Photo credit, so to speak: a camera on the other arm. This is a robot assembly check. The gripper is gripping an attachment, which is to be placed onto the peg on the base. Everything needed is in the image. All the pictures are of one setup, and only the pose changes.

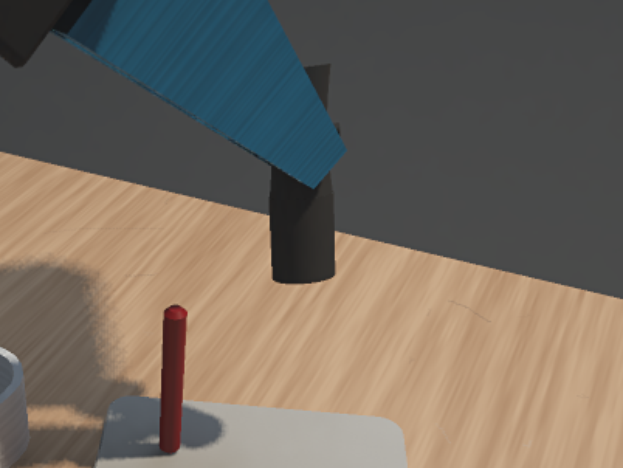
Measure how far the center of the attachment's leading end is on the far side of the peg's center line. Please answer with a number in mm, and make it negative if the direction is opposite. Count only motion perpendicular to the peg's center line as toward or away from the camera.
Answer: 14
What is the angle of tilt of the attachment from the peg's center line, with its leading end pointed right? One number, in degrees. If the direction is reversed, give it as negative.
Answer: 9
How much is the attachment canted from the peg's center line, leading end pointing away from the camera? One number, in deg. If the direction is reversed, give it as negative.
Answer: -20
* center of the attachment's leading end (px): [303, 277]
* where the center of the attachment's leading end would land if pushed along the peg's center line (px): [302, 286]

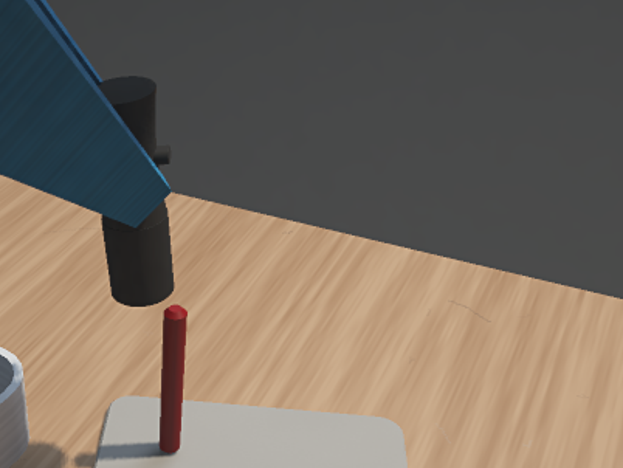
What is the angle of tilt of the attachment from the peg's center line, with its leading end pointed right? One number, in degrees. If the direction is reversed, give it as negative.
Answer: 6
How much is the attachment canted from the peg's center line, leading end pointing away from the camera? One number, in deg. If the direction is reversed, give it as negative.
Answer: -1
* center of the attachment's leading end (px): [142, 290]
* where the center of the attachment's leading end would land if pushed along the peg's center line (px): [142, 308]

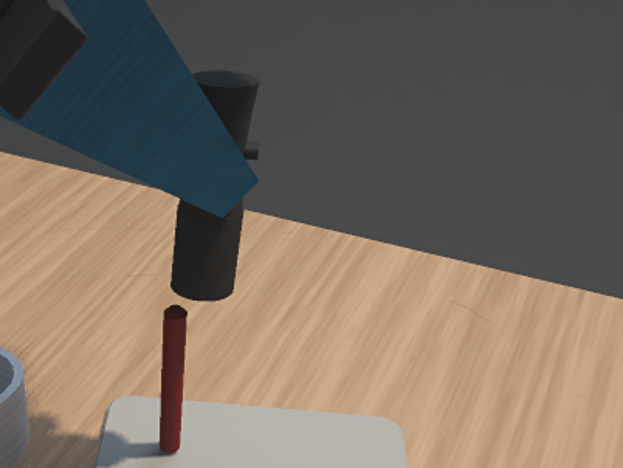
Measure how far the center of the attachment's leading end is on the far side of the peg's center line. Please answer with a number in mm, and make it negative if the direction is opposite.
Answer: 2
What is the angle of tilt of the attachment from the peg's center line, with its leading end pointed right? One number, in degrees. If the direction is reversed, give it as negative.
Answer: -2
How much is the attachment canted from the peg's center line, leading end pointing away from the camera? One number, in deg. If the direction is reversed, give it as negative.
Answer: -8
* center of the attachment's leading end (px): [201, 288]
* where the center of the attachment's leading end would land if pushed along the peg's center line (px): [200, 304]

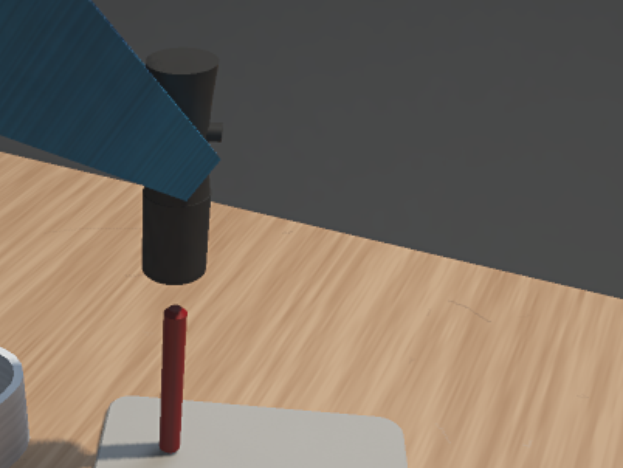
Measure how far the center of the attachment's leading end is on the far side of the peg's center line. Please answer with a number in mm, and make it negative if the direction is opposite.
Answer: 1
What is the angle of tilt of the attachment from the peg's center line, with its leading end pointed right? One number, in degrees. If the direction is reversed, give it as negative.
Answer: 0
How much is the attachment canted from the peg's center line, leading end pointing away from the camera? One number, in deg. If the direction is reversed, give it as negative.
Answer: 0
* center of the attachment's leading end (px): [173, 268]
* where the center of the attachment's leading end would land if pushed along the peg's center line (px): [172, 305]

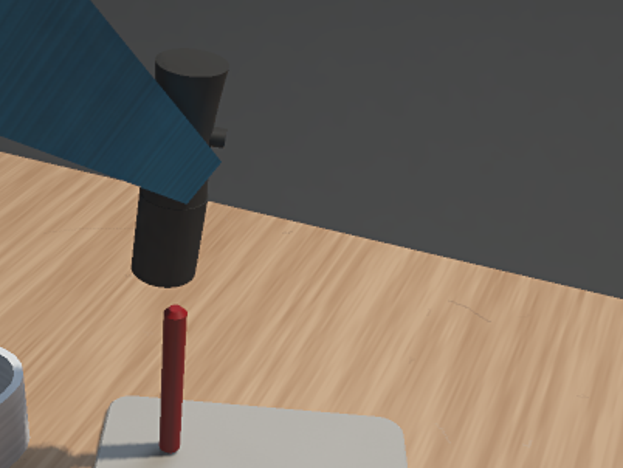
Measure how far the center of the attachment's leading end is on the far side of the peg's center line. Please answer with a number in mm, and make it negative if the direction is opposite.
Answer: -1
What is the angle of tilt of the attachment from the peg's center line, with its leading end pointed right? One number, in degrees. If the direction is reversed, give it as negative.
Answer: -5
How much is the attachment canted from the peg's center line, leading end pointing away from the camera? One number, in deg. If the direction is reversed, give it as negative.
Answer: 0
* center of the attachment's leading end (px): [163, 270]
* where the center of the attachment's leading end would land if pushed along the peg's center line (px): [161, 310]

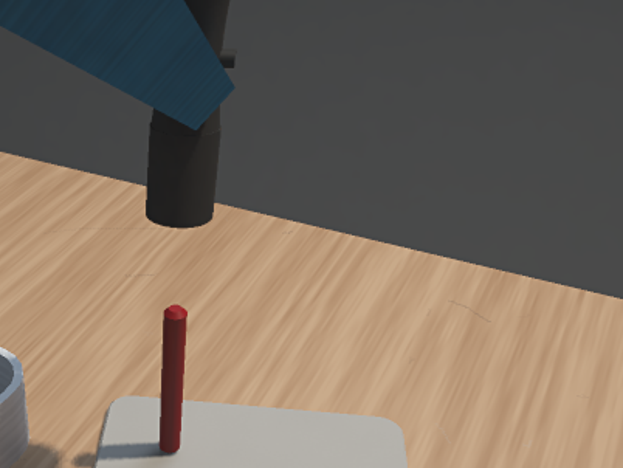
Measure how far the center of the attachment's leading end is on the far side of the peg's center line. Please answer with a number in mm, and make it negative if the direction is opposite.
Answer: 0
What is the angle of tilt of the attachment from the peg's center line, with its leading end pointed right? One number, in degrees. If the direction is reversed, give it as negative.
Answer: -2
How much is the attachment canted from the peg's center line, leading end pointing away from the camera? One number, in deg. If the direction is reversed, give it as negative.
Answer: -7
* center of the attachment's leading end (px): [179, 215]
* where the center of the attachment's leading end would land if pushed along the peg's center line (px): [175, 308]
